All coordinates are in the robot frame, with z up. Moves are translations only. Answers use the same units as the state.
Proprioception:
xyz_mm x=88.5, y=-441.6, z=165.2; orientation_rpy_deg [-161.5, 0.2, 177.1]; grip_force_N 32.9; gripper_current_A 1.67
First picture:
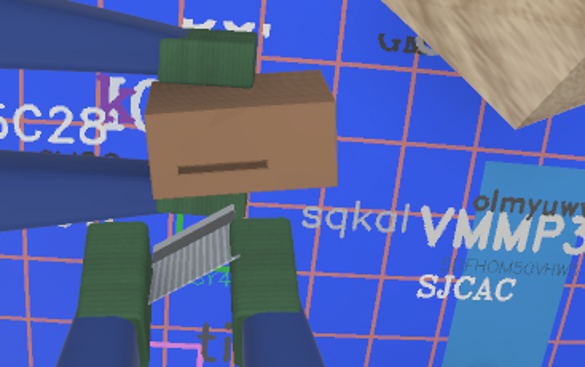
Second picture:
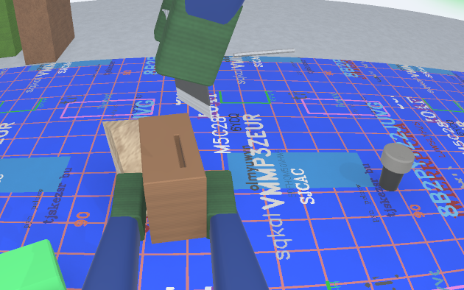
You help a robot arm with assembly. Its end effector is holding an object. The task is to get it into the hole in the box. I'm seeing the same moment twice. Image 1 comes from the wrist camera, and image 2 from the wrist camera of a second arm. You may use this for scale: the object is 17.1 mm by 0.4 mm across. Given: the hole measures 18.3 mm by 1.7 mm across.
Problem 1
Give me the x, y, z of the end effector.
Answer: x=88.5, y=-441.6, z=165.2
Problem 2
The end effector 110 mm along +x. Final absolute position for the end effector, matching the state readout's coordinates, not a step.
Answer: x=198.5, y=-441.6, z=165.2
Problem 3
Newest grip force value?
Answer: 32.9 N
